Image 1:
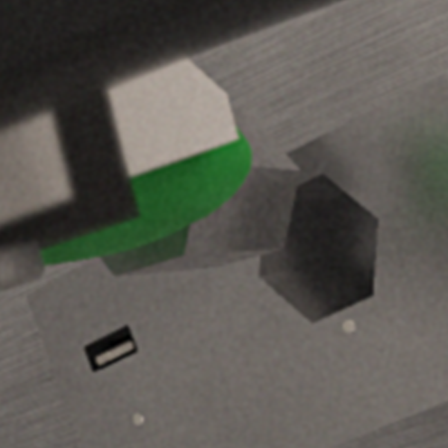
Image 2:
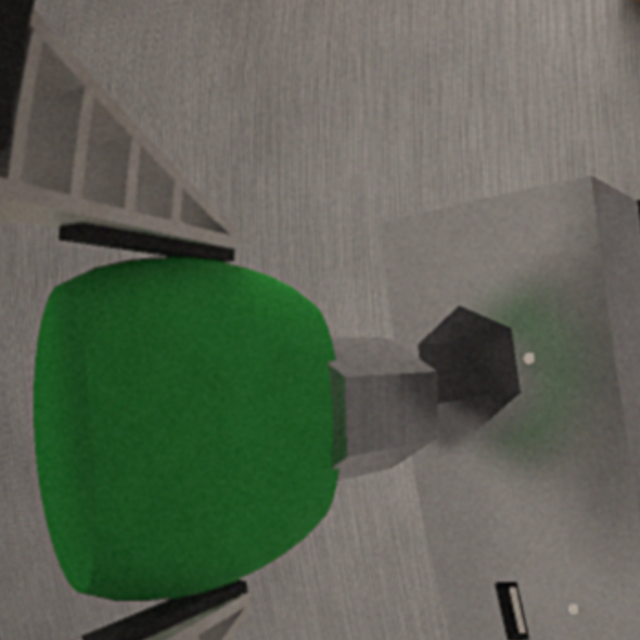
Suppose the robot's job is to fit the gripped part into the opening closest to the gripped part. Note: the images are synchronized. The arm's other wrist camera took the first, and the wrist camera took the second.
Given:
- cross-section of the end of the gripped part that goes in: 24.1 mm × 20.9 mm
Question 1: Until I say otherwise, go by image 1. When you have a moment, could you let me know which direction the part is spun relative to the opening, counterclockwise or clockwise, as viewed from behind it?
Clockwise
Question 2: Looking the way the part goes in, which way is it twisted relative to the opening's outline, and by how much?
Clockwise, 8°
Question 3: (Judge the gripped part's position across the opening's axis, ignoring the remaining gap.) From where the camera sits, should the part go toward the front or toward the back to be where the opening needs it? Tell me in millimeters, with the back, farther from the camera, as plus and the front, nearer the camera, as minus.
-8.1 mm
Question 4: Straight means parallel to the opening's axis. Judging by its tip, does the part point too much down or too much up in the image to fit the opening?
down
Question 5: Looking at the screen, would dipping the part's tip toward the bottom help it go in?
No
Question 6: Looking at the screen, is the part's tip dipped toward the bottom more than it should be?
Yes
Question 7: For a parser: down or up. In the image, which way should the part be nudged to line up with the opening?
down
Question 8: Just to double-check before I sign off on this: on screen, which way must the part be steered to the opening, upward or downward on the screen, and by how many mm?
Downward, 9.9 mm
